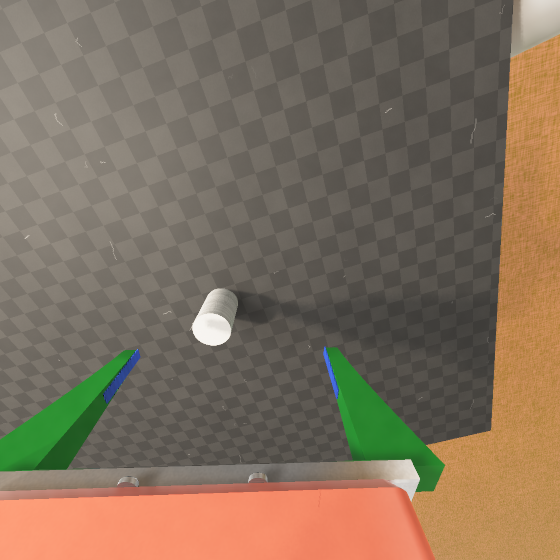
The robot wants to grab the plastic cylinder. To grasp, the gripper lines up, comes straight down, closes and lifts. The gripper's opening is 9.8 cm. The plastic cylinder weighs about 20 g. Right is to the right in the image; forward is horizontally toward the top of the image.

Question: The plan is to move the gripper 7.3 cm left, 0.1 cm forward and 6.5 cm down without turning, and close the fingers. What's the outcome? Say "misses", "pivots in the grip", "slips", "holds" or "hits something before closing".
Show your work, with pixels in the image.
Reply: Open fingertips: [83, 296] and [213, 296]
Their height above the table: 1.3 cm
Way in: a finger hits the plastic cylinder at [206, 317].
Answer: hits something before closing

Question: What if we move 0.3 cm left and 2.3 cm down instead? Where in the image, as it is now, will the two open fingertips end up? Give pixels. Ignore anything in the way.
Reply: [153, 328] and [312, 326]

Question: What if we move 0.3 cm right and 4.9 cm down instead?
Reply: [177, 307] and [314, 306]

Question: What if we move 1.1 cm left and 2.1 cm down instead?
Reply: [137, 330] and [299, 328]

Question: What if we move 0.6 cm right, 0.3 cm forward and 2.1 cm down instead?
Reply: [165, 325] and [327, 323]
